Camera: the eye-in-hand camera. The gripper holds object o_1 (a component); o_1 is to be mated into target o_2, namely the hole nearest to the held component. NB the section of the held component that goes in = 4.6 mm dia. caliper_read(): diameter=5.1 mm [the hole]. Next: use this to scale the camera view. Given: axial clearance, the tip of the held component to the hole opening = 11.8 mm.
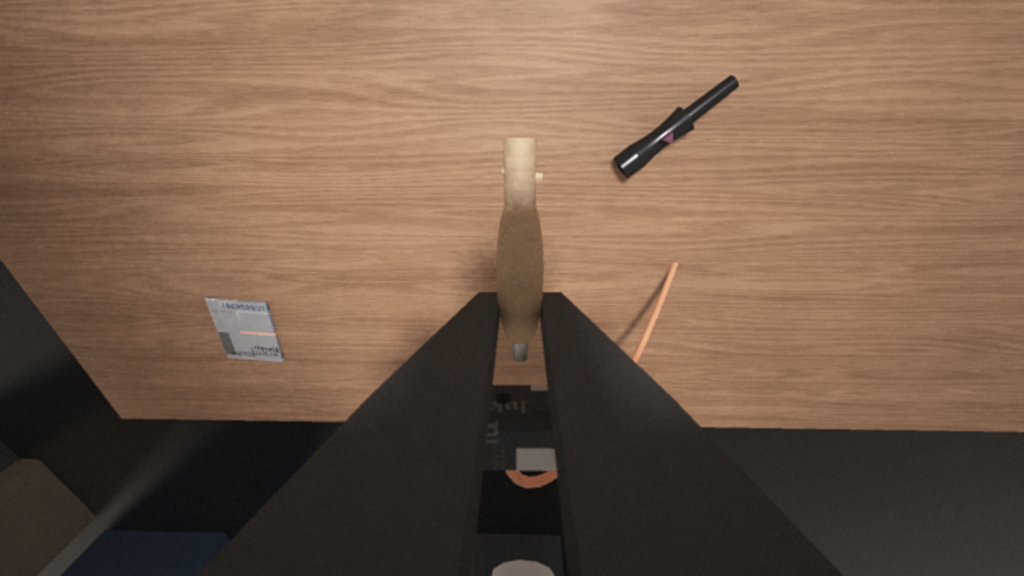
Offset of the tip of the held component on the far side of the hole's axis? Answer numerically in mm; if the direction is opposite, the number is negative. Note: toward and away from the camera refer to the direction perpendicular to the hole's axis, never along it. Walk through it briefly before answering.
Leading end at (519, 357), hole at (504, 398)
Gap along the axis ≈ 11.8 mm
Pushed straight in, it lands at (519, 391)
Its miss has a component of 6.4 px away from the camera
Scale that way ≈ 2.23 px/mm
Offset = 6.4 / 2.23 = 2.9 mm
Final answer: 2.9
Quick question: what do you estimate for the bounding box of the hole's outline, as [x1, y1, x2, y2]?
[495, 392, 512, 404]
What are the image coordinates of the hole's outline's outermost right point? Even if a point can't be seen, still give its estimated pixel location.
(512, 398)
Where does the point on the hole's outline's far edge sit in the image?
(504, 392)
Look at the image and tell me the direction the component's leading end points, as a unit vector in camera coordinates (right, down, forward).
[0.01, 0.93, 0.37]
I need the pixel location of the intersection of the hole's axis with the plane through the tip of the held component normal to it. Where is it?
(503, 363)
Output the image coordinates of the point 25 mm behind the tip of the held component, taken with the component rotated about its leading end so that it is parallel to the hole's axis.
(519, 275)
